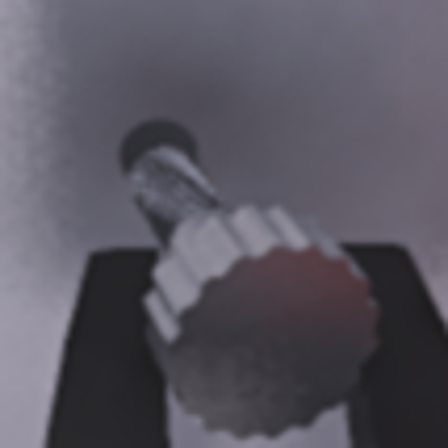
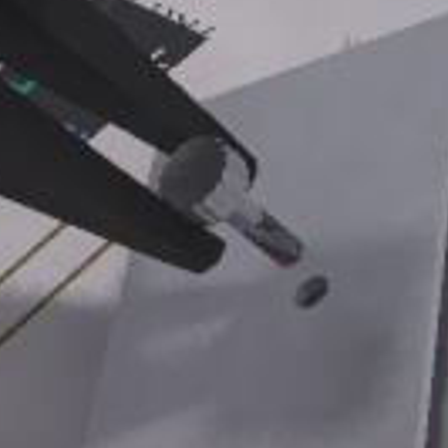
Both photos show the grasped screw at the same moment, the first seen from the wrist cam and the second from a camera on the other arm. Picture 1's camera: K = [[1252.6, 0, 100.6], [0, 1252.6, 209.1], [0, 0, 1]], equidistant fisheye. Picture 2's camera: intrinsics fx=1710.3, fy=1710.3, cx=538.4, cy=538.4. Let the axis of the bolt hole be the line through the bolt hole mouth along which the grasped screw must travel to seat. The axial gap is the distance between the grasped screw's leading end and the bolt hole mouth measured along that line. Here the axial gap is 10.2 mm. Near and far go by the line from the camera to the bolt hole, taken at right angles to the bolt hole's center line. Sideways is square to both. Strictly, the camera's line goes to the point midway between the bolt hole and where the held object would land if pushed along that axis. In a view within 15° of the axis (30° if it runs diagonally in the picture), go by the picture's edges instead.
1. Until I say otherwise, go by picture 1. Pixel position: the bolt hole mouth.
(158, 157)

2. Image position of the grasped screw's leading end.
(163, 179)

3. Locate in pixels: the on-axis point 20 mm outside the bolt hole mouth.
(173, 253)

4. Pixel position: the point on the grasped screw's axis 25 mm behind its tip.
(261, 324)

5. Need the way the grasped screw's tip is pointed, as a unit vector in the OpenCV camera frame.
[-0.21, -0.40, 0.89]

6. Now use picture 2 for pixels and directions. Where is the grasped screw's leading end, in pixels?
(291, 253)

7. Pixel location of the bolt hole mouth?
(311, 291)

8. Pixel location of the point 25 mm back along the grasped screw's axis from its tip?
(203, 181)

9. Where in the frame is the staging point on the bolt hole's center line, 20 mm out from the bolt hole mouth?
(252, 219)

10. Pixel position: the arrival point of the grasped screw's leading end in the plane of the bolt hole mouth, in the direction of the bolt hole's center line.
(320, 290)

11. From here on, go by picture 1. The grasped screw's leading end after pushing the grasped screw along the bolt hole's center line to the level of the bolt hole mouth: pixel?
(156, 136)

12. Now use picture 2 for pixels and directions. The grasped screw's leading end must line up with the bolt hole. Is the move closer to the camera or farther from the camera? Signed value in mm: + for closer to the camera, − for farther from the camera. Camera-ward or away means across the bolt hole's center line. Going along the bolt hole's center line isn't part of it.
-1.4

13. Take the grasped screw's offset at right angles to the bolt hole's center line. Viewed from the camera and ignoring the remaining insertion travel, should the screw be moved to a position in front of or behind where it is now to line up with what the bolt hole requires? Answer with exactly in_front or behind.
behind

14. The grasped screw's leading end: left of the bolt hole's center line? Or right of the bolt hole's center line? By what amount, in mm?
Right, 1.6 mm

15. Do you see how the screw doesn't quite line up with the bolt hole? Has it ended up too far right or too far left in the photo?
It's ended up too far right.

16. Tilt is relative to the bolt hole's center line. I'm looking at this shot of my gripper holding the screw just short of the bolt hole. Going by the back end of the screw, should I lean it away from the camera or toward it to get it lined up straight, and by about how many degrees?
Away from the camera, 7.6°

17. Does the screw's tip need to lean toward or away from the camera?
It needs to lean toward the camera.

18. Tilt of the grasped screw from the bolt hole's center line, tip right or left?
Right

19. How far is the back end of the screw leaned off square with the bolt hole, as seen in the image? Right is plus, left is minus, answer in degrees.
-8.7°

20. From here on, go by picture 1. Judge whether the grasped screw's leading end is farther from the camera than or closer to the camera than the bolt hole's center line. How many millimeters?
Closer, 2.1 mm

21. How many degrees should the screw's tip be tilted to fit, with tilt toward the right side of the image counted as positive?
11.4°

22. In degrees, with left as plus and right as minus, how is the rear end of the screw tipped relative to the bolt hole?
-11.4°
